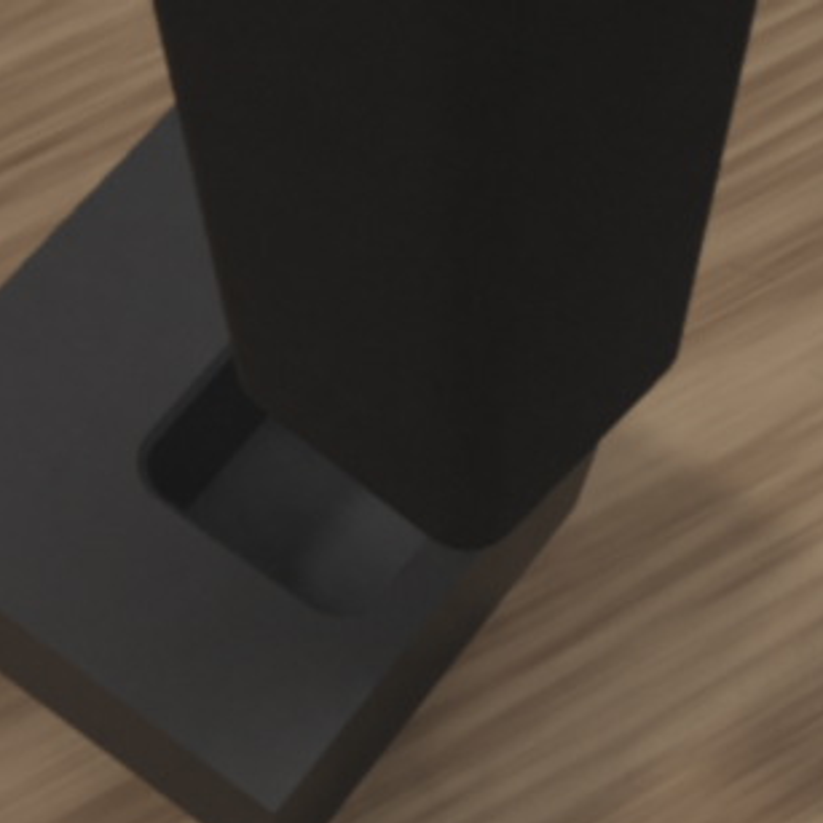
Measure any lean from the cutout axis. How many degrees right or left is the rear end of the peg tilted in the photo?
5° left.
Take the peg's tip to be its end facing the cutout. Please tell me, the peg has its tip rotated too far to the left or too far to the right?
Too far to the right.
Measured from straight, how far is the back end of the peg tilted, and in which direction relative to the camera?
3°, away from the camera
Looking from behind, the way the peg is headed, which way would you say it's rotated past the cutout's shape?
Clockwise.
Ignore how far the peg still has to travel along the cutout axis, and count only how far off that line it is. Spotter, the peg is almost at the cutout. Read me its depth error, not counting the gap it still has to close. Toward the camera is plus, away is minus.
+7 mm
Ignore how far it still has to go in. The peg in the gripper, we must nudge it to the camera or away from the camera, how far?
Away from the camera, 7 mm.
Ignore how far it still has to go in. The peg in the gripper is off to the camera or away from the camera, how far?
To the camera, 7 mm.
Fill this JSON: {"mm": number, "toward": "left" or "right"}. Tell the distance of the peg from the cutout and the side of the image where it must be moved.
{"mm": 12, "toward": "left"}
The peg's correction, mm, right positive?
-12 mm
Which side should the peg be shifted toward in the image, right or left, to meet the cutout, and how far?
Left, 12 mm
